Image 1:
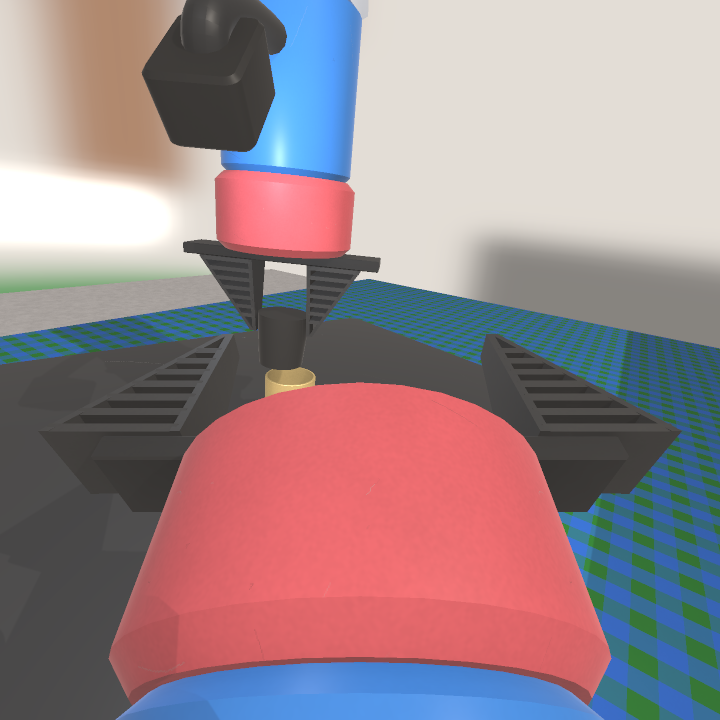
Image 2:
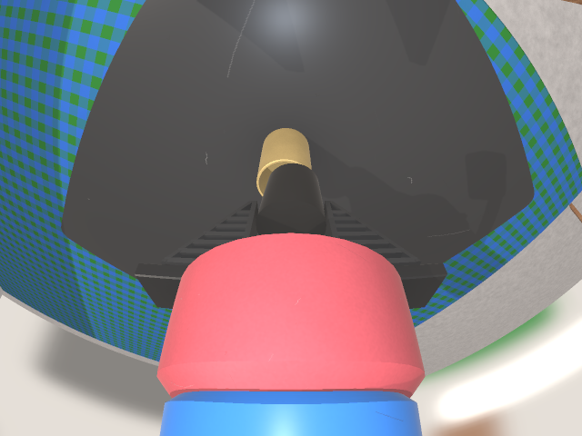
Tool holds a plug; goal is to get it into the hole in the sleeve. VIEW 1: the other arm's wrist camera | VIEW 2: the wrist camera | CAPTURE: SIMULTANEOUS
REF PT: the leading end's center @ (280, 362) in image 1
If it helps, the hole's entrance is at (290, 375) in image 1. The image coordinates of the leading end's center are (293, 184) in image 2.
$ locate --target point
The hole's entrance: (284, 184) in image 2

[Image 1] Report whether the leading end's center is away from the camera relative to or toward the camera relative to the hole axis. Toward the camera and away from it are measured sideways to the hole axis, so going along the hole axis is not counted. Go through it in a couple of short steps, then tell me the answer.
Image 1: leading end at (280, 362), hole at (290, 375)
Image 2: leading end at (293, 184), hole at (284, 184)
Let g be the gap along the axis, d the offset away from image 1's camera, and s the offset to the right in image 1
s ≈ -6.7 mm
In image 1 it looks 8.5 mm out along the axis: 0.92 g + 0.39 d + 0.01 s = 8.5
In image 2 it looks 0.2 mm out along the axis: 0.58 g + 0.79 d + 0.23 s = 0.2
Solving: g = 12.2 mm, d = -6.7 mm
So: Toward

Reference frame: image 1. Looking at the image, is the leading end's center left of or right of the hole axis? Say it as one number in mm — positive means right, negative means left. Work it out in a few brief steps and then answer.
Leading end at (280, 362), hole at (290, 375)
Gap along the axis ≈ 12.1 mm
Pushed straight in, it lands at (280, 379)
Its miss has a component of 10.2 px left
Scale that way ≈ 1.52 px/mm
Offset = 10.2 / 1.52 = 6.7 mm
So: -6.7

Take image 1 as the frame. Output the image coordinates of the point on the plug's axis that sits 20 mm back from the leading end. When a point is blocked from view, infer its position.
(282, 332)

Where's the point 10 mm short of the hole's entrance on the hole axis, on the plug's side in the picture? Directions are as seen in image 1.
(291, 361)

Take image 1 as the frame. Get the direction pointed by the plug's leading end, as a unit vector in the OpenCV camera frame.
[-0.13, 0.93, 0.35]

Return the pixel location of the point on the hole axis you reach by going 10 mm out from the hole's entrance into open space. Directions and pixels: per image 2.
(284, 194)

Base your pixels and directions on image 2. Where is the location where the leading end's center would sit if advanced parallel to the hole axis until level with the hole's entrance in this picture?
(293, 172)
